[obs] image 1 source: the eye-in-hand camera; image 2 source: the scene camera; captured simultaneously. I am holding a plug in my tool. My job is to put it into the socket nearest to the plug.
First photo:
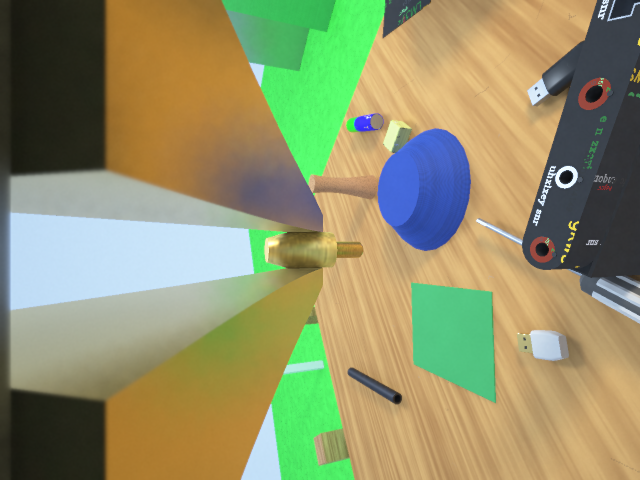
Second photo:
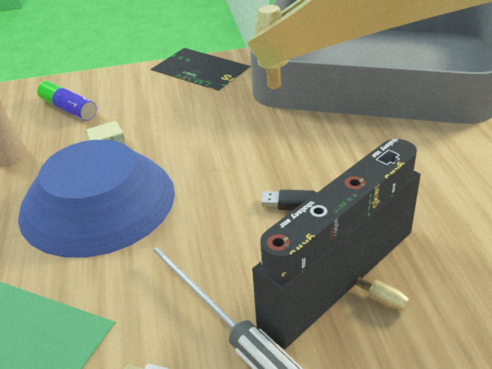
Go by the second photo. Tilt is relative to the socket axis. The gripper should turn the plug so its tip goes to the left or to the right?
So the tip goes to the left.
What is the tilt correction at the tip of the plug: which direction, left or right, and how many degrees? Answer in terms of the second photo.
Left, 2.0°
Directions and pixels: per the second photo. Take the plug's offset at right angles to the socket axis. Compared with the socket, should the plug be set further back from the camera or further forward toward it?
Further forward
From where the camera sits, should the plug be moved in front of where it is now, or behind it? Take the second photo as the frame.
in front
